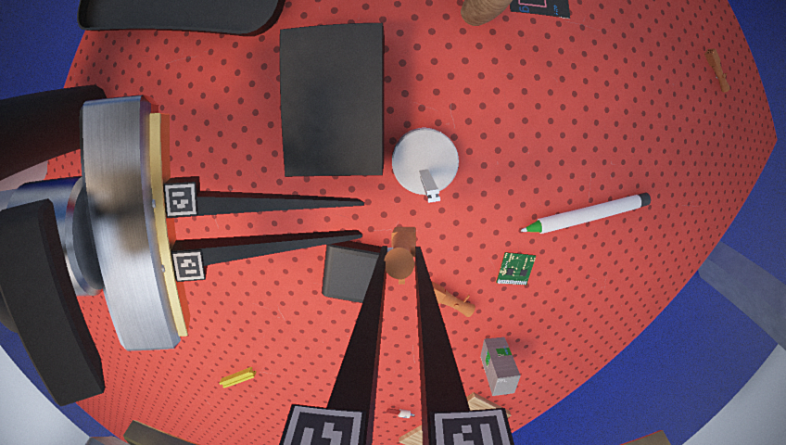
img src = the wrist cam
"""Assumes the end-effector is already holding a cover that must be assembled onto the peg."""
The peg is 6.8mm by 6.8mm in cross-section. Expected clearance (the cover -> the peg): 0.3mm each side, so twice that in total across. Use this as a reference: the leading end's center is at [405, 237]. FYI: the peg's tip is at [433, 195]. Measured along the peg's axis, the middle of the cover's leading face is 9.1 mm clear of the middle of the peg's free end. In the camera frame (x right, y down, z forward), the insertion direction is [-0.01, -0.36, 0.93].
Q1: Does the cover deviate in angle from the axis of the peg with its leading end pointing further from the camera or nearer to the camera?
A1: further
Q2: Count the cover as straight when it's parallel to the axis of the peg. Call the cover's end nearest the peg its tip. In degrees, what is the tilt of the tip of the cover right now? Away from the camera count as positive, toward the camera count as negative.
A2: +12°
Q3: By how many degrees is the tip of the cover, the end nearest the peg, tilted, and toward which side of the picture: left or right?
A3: 2° to the right
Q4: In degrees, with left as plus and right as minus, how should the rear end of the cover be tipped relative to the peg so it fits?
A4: -2°
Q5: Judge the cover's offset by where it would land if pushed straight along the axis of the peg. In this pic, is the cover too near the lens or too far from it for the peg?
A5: Too far
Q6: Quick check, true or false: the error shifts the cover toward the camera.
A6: False
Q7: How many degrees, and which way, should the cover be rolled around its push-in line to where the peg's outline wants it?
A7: 7° counterclockwise.
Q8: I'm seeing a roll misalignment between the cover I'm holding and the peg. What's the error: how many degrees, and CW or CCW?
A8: 7° CW
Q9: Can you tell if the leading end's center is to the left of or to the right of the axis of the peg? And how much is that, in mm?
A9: 20.9 mm left
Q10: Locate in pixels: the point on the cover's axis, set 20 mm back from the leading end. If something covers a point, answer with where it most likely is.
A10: [403, 246]
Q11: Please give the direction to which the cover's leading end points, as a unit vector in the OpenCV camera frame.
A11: [0.09, -0.17, 0.98]
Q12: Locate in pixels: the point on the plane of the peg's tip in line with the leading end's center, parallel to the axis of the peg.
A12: [404, 230]
